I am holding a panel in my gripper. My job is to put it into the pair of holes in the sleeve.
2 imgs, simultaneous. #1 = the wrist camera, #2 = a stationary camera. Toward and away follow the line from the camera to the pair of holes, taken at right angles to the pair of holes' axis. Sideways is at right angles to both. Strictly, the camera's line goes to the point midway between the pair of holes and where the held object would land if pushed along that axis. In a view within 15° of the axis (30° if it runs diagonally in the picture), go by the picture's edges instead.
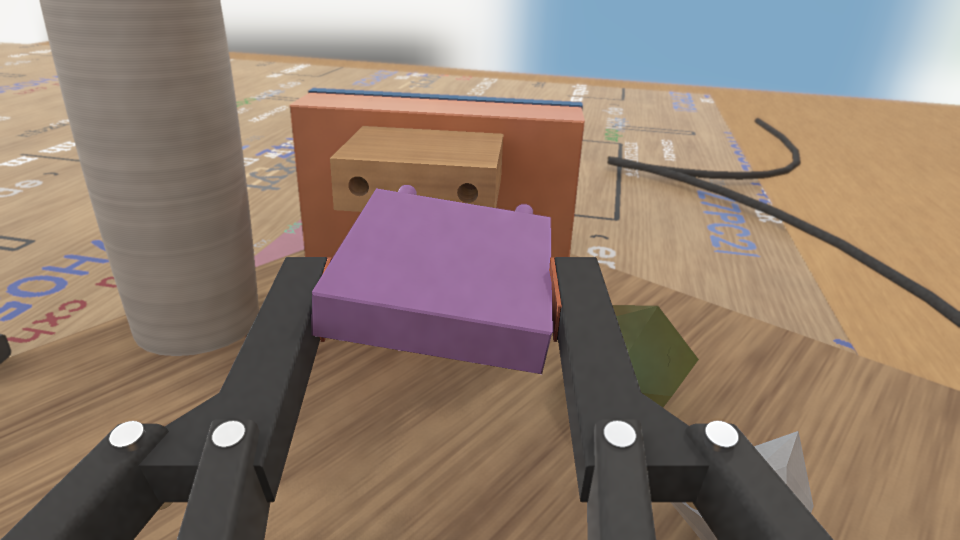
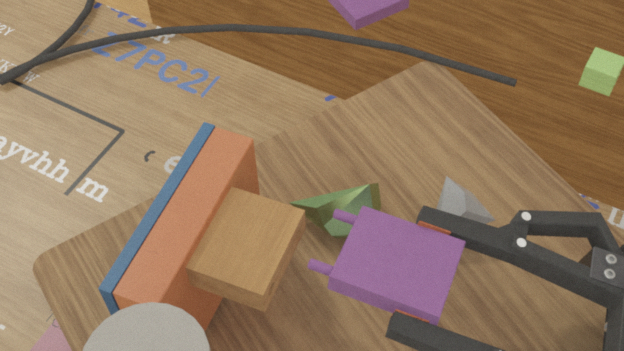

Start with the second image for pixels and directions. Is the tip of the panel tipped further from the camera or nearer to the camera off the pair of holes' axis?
Nearer
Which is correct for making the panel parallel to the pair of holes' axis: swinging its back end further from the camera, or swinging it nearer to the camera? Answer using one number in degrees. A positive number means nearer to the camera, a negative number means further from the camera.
2
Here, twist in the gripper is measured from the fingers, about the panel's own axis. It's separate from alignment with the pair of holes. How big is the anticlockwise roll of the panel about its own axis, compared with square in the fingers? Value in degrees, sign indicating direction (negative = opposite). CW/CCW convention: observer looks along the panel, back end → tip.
-8
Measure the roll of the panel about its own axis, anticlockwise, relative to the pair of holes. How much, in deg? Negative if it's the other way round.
-6
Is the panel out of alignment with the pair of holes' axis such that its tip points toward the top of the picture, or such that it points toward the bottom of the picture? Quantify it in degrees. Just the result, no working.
1 deg up
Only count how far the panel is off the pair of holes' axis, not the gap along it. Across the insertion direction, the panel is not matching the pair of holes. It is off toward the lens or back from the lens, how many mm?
Back from the lens, 6.8 mm.
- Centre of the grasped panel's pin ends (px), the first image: (466, 202)
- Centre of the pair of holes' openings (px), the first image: (412, 189)
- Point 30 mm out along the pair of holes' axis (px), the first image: (391, 230)
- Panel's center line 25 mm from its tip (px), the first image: (454, 243)
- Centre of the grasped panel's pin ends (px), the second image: (321, 237)
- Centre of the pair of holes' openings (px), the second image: (285, 260)
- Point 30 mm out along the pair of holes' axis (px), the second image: (346, 281)
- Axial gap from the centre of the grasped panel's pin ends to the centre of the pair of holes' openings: 11.4 mm
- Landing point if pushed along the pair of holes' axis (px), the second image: (299, 229)
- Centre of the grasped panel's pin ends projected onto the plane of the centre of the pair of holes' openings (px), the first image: (470, 188)
